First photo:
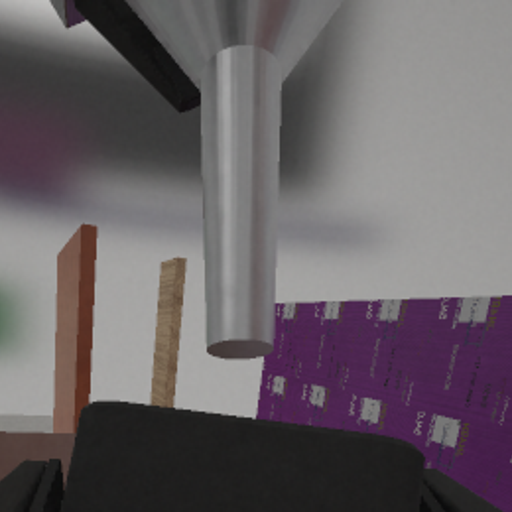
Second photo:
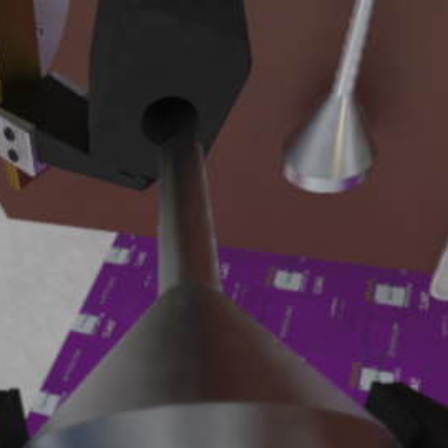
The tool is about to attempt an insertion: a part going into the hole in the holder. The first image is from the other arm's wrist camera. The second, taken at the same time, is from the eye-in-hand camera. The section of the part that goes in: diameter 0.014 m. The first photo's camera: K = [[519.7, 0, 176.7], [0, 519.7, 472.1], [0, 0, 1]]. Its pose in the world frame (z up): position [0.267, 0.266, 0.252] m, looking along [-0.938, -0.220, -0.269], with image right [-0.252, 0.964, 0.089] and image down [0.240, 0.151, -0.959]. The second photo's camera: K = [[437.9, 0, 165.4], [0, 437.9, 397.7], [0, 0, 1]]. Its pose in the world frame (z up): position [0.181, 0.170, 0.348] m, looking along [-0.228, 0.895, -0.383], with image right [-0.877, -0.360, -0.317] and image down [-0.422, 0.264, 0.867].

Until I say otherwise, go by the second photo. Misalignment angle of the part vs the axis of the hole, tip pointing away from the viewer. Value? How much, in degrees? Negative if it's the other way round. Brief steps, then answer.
If it were straight, the part would be seen about 46° from end-on
It's seen about 36° from end-on
Its tail end leans 46 - 36 = 10° toward the viewer, so its tip points away from the viewer
So: 10

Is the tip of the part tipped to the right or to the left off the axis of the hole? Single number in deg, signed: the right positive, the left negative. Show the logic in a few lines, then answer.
Tip at (181, 155)
50 mm back along its center line: (191, 312)
If it were straight, that would be at (195, 332)
The difference has a component of 3.4 px to the left
At about 4.57 px/mm, that's 3.4 / 4.57 = 0.7 mm
Its tail end leans asin(0.7 / 50) = 1° that way, so its tip points to the right
So: 1

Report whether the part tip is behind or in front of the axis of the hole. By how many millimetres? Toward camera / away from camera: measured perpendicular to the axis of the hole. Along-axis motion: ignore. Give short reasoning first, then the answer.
The second photo: tip at (181, 155), hole at (170, 123)
The first photo: tip at (239, 350), hole at (258, 449)
Let g be the gap along the axis, d the offset away from the second photo's camera, and s the offset to the right in the second photo
s ≈ 2.3 mm
In the second photo it looks 7.1 mm out along the axis: 0.67 g + 0.74 d - 0.01 s = 7.1
In the first photo it looks 15.8 mm out along the axis: 0.98 g - 0.07 d - 0.18 s = 15.8
Solving: g = 16.2 mm, d = -5.0 mm
So: 5.0 mm in front

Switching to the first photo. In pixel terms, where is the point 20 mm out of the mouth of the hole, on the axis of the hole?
(277, 331)

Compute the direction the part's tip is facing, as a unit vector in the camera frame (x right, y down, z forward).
[-0.01, 1.00, -0.07]

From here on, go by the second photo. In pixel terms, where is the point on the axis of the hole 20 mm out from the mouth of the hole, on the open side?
(174, 182)

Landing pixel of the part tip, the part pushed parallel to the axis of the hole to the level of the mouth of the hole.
(177, 106)

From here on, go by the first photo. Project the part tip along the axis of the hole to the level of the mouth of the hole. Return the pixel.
(224, 444)

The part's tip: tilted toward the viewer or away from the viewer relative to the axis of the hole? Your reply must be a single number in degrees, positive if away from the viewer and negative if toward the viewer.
4

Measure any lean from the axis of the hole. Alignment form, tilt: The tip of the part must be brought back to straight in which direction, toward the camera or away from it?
The tip must be brought back 4° toward the camera.
